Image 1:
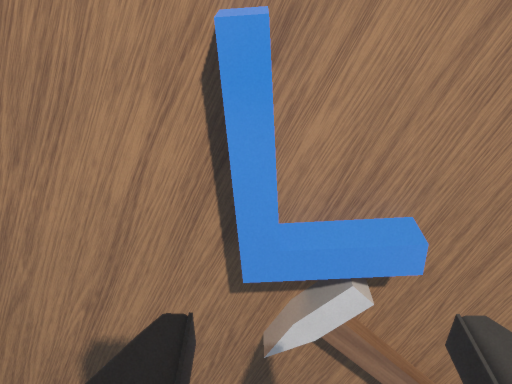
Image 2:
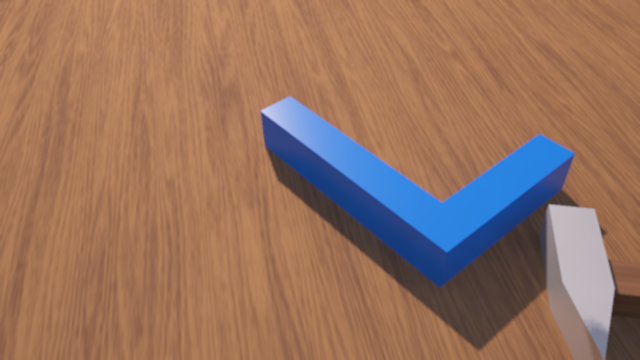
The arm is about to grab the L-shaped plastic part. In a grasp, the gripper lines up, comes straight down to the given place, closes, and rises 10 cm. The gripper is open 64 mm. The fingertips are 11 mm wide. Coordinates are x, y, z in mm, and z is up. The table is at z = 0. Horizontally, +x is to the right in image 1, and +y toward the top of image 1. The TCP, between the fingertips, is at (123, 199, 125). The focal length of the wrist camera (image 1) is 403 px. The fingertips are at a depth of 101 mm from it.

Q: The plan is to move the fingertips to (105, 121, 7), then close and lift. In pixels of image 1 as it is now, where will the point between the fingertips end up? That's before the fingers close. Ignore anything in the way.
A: (254, 261)

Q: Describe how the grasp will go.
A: A finger hits the L-shaped plastic part on the way in.

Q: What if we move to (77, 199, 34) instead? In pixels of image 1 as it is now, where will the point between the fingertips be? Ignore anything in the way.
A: (192, 164)

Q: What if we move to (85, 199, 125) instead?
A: (172, 327)
